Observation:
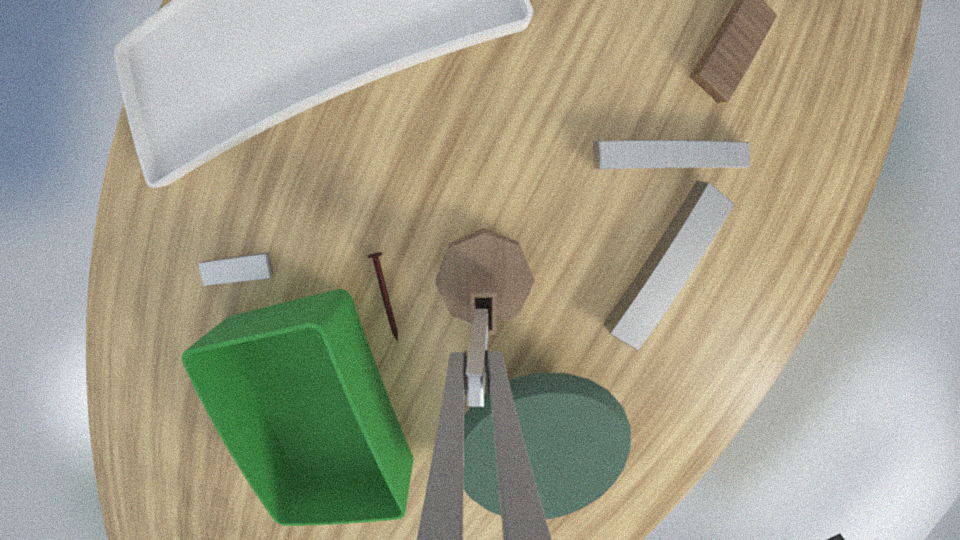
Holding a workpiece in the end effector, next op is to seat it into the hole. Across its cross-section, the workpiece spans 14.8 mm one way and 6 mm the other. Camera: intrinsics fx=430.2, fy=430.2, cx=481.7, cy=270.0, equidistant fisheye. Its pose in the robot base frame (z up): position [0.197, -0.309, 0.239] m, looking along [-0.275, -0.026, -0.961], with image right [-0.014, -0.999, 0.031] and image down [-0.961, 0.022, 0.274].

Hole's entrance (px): (483, 314)
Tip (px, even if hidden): (481, 322)
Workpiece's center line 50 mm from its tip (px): (475, 385)
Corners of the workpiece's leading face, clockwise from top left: (476, 310), (485, 310), (485, 334), (477, 334)
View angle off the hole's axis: 22°
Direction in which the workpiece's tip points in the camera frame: [0.04, -0.36, 0.93]
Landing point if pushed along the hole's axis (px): (481, 319)
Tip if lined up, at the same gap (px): (483, 317)
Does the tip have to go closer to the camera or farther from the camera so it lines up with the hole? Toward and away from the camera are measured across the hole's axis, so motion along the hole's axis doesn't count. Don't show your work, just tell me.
Closer
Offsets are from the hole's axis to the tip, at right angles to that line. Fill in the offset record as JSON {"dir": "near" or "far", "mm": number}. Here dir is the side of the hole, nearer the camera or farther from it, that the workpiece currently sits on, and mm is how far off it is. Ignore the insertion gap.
{"dir": "far", "mm": 2.6}
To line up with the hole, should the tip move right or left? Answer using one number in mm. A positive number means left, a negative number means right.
-1.4
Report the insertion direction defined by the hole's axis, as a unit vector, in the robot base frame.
[0.00, 0.00, -1.00]
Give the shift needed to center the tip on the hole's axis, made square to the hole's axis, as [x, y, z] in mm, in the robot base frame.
[2.7, -1.2, 0.0]
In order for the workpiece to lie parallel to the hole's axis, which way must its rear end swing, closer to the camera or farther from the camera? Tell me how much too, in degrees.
Closer, 5°
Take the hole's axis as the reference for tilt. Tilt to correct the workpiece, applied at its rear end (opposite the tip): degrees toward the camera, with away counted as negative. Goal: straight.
5°
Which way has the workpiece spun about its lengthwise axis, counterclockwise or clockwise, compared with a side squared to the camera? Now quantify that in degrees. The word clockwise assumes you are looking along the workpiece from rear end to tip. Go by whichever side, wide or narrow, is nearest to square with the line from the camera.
Counterclockwise, 6°
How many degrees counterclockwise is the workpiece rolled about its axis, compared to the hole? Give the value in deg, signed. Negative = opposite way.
0
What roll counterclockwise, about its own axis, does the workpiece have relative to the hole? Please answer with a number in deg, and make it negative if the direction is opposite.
0
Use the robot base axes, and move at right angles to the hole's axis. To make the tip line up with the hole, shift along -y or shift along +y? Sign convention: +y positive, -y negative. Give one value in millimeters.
-1.2
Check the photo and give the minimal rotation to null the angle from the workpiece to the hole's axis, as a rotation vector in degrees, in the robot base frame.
[4, 5, 0]
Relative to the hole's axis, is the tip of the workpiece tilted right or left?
Right
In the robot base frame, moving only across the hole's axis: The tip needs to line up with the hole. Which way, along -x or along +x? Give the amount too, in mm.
+x, 2.7 mm
